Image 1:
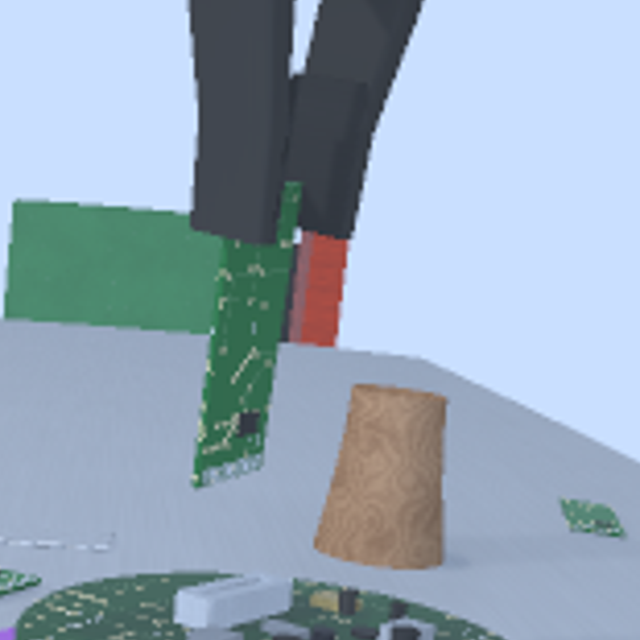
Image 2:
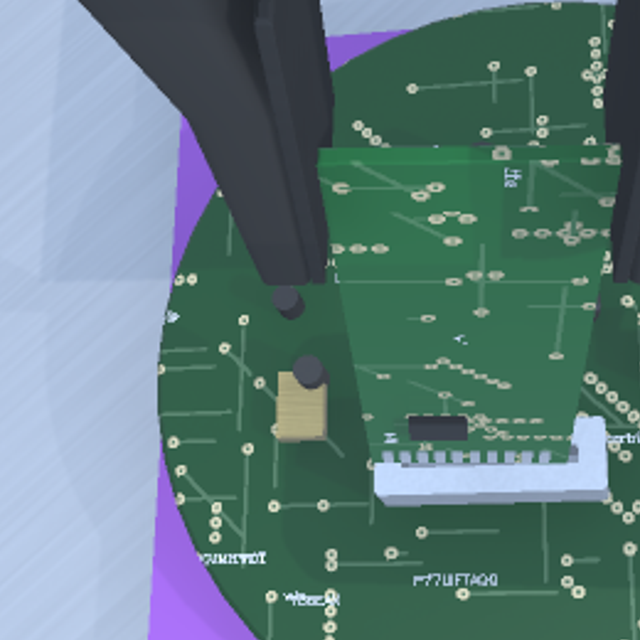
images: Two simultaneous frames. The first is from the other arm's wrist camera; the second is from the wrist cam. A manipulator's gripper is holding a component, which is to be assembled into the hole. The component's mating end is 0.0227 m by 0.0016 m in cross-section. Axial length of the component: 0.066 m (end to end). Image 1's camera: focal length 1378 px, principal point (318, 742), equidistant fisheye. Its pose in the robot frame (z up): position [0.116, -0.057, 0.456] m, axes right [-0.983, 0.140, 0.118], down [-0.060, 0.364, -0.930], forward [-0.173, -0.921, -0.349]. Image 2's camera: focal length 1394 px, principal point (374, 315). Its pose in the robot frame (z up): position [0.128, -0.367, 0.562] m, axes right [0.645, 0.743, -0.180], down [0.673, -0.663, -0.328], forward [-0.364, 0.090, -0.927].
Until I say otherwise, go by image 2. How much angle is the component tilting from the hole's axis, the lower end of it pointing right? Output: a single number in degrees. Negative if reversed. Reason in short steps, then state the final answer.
Lower end at (469, 457)
50 mm back along its center line: (468, 252)
If it were straight, that would be at (399, 317)
The difference has a component of 69.2 px right
At about 11.79 px/mm, that's 69.2 / 11.79 = 5.9 mm
Its tail end leans asin(5.9 / 50) = 7° that way, so its lower end points left
=> -7
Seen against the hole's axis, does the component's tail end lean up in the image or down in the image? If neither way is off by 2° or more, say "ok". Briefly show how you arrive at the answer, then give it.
Lower end at (469, 457)
50 mm back along its center line: (468, 252)
If it were straight, that would be at (399, 317)
The difference has a component of 63.0 px up in the image
At about 11.11 px/mm, that's 63.0 / 11.11 = 5.7 mm
Its tail end leans asin(5.7 / 50) = 7° that way, so its lower end points down in the image
=> up
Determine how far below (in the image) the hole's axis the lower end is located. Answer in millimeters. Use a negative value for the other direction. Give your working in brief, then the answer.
Lower end at (469, 457), hole at (488, 456)
Gap along the axis ≈ 23.1 mm
Pushed straight in, it lands at (489, 498)
Its miss has a component of 41.9 px down in the image
Scale that way ≈ 7.38 px/mm
Offset = 41.9 / 7.38 = 5.7 mm
=> 5.7
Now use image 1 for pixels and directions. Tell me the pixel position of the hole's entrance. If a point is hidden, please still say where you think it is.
(236, 585)
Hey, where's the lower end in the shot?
(226, 478)
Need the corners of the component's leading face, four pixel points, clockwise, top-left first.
(191, 487), (255, 467), (260, 469), (196, 489)
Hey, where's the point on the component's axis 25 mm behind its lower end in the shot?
(241, 369)
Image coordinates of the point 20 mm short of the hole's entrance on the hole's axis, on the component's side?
(246, 497)
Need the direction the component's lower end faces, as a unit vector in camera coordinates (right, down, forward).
[-0.15, 0.86, 0.49]
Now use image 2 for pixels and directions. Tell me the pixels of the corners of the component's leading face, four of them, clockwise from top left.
(372, 450), (566, 451), (567, 464), (372, 463)
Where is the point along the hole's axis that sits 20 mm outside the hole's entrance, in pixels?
(471, 417)
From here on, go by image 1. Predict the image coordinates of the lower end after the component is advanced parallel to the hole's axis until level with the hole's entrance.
(216, 579)
